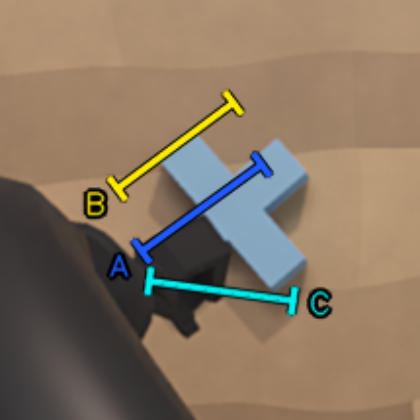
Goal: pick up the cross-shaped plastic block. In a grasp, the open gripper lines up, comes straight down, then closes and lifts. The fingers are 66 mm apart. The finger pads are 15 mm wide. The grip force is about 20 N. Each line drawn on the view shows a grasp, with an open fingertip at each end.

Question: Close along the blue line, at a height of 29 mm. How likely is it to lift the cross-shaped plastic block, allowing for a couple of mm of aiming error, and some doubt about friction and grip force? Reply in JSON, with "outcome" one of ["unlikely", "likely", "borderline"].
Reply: {"outcome": "unlikely"}
